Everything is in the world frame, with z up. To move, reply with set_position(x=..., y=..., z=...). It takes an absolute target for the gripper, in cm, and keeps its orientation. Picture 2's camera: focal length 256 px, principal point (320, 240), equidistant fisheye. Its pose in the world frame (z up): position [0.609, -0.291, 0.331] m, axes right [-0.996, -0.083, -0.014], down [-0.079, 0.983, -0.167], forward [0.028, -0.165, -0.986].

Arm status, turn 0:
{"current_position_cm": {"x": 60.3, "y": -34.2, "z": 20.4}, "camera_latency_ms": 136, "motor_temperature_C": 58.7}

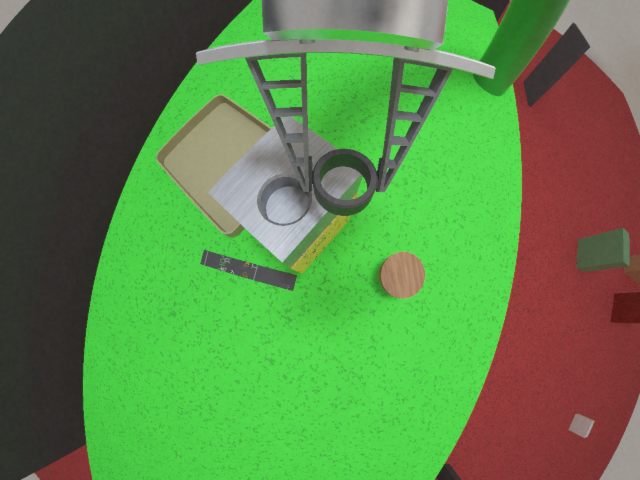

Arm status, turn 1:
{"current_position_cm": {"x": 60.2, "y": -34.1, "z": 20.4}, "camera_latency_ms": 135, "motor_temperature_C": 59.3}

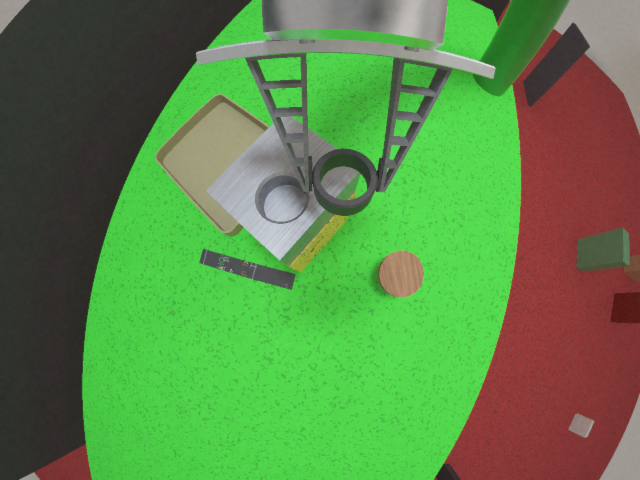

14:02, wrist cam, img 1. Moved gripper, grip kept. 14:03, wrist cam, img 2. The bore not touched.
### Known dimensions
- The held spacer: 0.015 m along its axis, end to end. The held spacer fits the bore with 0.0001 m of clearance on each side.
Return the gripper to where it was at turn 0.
set_position(x=60.3, y=-34.2, z=20.4)

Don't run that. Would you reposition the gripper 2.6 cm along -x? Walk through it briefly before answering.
Now at {"x": 60.2, "y": -34.1, "z": 20.4}
Move by {"x": -2.6, "y": 0.0, "z": 0.0}
x: 60.2 - 2.6 = 57.6
y: -34.1 + 0.0 = -34.1
z: 20.4 + 0.0 = 20.4
=> set_position(x=57.6, y=-34.1, z=20.4)

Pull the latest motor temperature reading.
59.3 C
